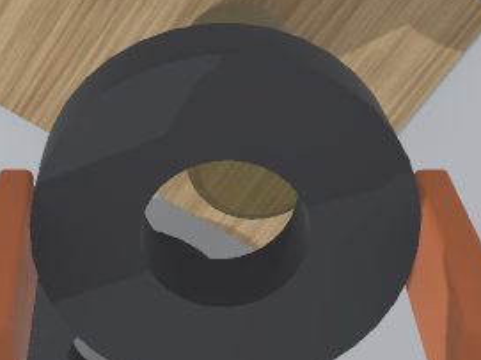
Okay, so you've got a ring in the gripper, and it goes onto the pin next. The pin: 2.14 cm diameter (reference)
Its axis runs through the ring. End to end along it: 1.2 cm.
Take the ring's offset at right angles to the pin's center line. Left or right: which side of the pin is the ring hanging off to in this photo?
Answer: left

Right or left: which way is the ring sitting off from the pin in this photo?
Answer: left

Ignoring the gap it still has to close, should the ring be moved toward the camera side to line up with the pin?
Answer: Yes

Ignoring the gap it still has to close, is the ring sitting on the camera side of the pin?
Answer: No
